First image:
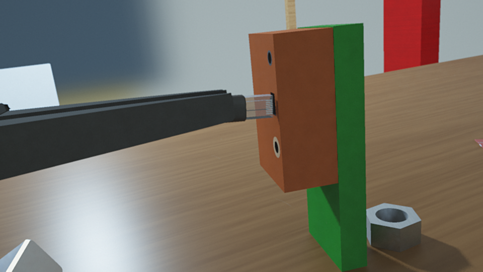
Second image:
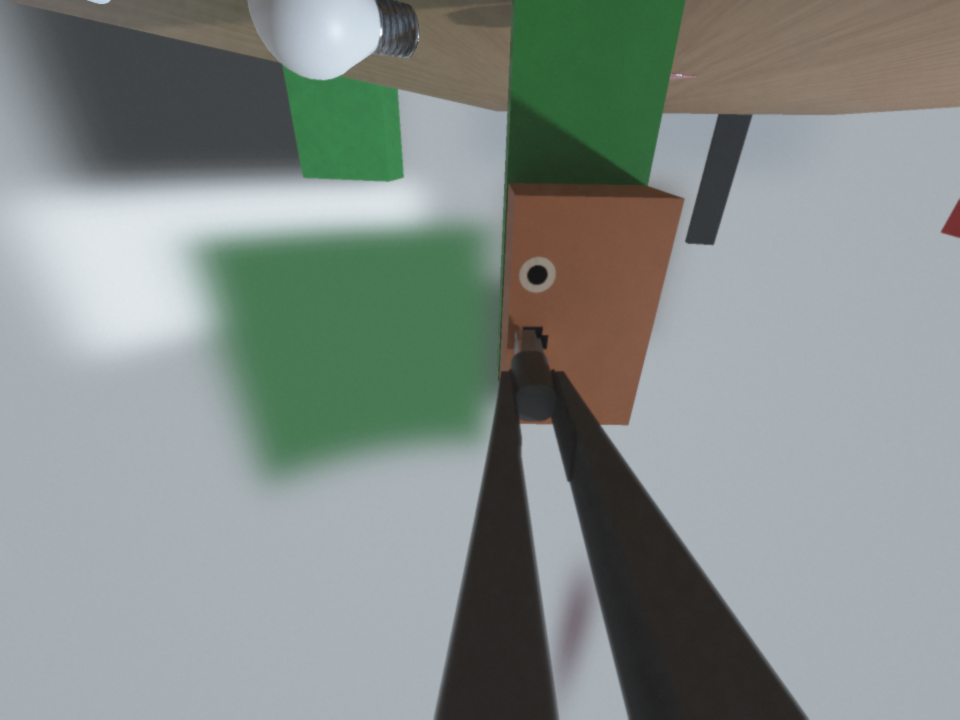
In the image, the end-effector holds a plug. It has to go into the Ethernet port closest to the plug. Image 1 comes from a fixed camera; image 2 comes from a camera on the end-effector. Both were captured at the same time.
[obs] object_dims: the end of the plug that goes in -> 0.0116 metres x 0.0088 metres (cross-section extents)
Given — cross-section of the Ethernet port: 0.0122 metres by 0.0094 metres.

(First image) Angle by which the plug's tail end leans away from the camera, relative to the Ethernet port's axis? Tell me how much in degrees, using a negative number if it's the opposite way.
0
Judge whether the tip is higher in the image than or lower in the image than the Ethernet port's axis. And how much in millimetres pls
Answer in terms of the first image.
0.7 mm lower
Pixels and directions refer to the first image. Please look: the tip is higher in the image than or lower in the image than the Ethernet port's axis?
lower
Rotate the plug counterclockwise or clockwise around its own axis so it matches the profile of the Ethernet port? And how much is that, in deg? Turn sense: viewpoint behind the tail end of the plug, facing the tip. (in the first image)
1° clockwise
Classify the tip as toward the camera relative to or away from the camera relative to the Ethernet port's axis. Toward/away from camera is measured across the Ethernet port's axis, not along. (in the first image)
toward
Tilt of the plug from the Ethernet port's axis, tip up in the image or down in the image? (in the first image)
down
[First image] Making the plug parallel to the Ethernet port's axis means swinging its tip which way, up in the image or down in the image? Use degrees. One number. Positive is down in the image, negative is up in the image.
-4
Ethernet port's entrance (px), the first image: [273, 104]
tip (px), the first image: [271, 105]
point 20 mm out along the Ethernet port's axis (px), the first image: [237, 109]
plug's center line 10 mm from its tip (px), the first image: [253, 107]
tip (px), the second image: [523, 344]
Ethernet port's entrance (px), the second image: [531, 342]
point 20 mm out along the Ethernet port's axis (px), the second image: [538, 371]
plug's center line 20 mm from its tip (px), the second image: [530, 377]
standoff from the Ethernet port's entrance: 1.9 mm
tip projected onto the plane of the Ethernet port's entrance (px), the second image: [523, 341]
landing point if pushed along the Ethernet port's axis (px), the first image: [274, 105]
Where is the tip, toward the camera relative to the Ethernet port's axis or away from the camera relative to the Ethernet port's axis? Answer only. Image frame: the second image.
toward
